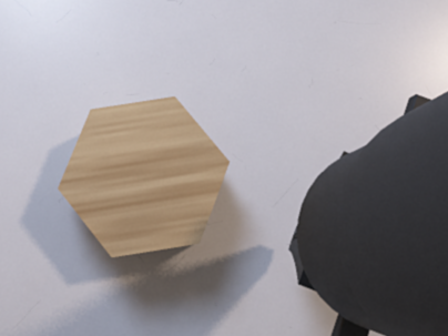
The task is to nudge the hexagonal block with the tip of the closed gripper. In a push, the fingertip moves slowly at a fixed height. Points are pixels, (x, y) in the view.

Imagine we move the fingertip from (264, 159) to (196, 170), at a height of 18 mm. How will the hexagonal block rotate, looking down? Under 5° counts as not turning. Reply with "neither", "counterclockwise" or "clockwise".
neither

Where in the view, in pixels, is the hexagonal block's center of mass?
(145, 179)
